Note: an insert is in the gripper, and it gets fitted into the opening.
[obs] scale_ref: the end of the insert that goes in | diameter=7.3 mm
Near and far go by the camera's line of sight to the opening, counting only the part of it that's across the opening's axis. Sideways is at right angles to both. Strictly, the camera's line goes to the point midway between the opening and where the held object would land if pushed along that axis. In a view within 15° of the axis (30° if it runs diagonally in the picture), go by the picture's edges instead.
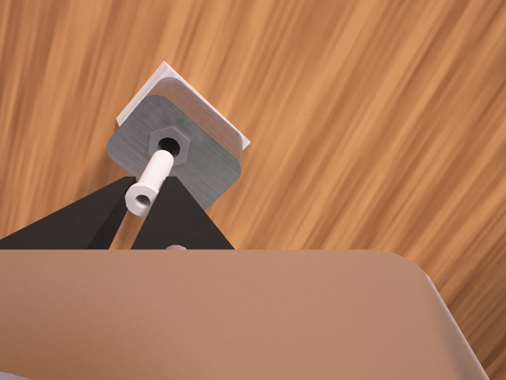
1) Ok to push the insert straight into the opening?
Yes. It's lined up and straight, so guide it straight in.
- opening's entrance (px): (168, 148)
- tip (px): (162, 160)
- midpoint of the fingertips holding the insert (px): (152, 182)
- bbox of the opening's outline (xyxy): [157, 137, 180, 158]
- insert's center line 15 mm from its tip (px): (153, 179)
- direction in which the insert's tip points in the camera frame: [0.00, -0.46, 0.89]
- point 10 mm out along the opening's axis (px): (163, 159)
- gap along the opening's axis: 11 mm
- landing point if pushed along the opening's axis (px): (168, 148)
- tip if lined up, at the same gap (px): (163, 159)
